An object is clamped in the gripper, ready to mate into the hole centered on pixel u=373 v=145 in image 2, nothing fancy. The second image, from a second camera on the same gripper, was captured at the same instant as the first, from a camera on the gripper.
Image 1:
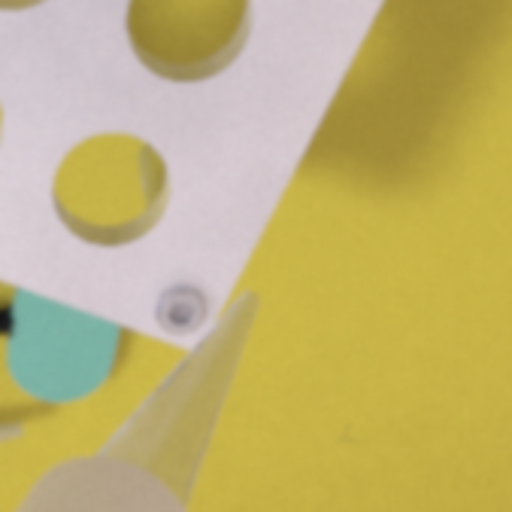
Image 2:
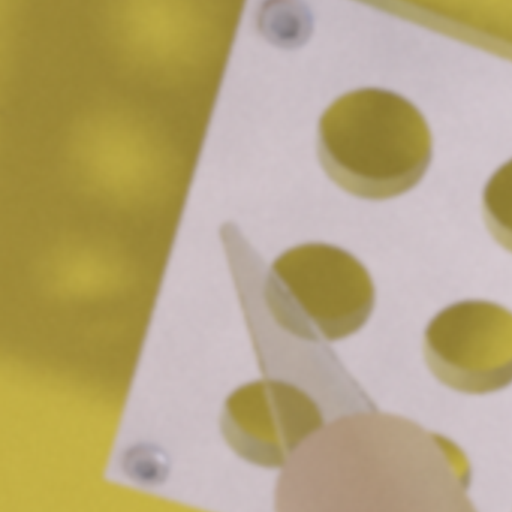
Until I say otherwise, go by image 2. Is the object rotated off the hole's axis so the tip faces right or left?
Left

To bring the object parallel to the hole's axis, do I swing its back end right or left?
Left
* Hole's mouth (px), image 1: (111, 190)
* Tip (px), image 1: (250, 300)
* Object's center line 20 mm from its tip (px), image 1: (206, 373)
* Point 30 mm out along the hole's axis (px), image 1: (123, 292)
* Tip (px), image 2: (229, 230)
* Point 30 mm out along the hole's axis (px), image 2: (356, 246)
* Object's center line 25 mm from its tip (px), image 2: (281, 332)
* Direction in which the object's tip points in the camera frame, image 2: [-0.35, -0.60, 0.72]
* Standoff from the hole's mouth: 0.029 m
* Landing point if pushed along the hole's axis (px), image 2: (259, 133)
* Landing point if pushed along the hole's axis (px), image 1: (224, 202)

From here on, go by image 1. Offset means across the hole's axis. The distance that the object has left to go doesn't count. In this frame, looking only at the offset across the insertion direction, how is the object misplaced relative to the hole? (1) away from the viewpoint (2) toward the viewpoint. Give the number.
1
